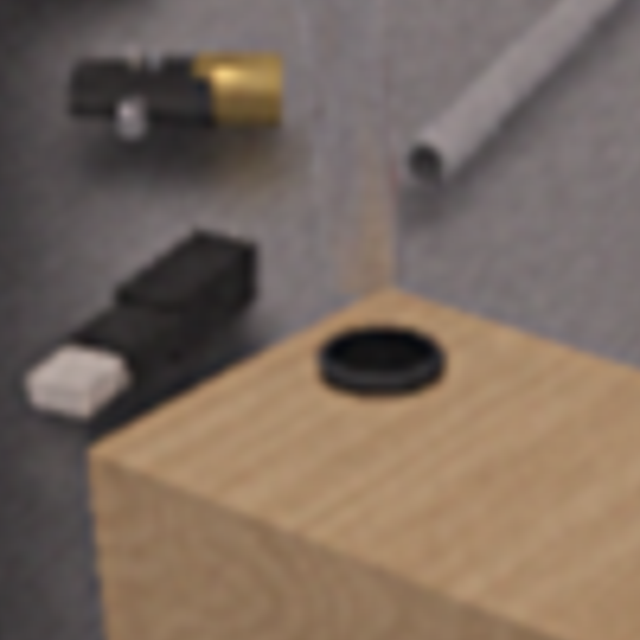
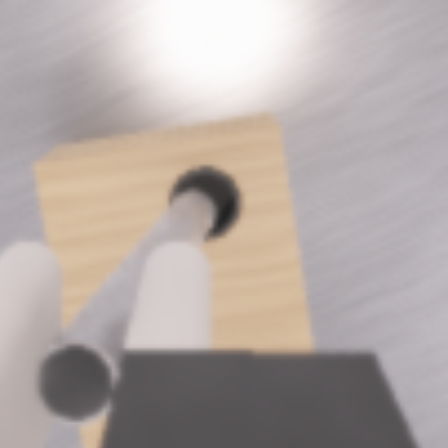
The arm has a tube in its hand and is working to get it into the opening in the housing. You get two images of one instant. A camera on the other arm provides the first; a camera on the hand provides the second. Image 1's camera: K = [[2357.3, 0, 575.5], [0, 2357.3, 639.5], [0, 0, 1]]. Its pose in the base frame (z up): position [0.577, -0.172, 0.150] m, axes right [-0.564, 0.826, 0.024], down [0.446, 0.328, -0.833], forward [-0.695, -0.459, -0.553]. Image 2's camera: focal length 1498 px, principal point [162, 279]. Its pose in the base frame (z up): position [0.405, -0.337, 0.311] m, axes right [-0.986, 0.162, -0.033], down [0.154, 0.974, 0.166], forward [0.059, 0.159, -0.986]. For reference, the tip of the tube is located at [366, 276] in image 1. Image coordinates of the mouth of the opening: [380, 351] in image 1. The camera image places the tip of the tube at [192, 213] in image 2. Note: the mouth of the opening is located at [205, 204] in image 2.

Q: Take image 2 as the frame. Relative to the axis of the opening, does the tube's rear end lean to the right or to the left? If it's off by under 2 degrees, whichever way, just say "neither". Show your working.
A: Tip at [192, 213]
50 mm back along its center line: [163, 254]
If it were straight, that would be at [188, 257]
The difference has a component of 24.2 px to the left
At about 7.09 px/mm, that's 24.2 / 7.09 = 3.4 mm
Its rear end leans asin(3.4 / 50) = 4° that way, so its tip points to the right
Answer: left

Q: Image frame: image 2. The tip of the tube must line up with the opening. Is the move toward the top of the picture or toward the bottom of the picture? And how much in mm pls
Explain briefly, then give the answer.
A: Tip at [192, 213], opening at [205, 204]
Gap along the axis ≈ 9.0 mm
Pushed straight in, it lands at [193, 207]
Its miss has a component of 2.6 px toward the bottom of the picture
Scale that way ≈ 5.59 px/mm
Offset = 2.6 / 5.59 = 0.5 mm
Answer: up, 0.5 mm

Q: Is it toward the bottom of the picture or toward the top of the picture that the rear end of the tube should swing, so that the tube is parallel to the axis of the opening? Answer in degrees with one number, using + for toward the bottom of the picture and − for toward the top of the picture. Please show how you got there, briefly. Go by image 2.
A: Tip at [192, 213]
50 mm back along its center line: [163, 254]
If it were straight, that would be at [188, 257]
The difference has a component of 2.4 px toward the top of the picture
At about 7.08 px/mm, that's 2.4 / 7.08 = 0.3 mm
Its rear end leans asin(0.3 / 50) = 0° that way
Answer: 0

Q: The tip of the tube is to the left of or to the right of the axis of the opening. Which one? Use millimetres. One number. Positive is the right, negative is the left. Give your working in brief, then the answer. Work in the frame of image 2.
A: Tip at [192, 213], opening at [205, 204]
Gap along the axis ≈ 9.0 mm
Pushed straight in, it lands at [193, 207]
Its miss has a component of 11.8 px to the left
Scale that way ≈ 5.57 px/mm
Offset = 11.8 / 5.57 = 2.1 mm
Answer: -2.1
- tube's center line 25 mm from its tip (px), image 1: [343, 30]
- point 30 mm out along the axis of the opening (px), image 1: [373, 60]
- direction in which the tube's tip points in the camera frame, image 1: [0.03, 0.81, 0.59]
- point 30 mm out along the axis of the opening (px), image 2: [204, 226]
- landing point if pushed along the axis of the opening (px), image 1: [368, 359]

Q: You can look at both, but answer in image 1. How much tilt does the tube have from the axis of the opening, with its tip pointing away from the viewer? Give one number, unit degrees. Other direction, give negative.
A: 2

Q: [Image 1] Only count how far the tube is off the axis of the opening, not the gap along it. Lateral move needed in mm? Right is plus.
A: 1.3 mm

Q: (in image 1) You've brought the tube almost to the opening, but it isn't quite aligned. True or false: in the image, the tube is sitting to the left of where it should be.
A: True
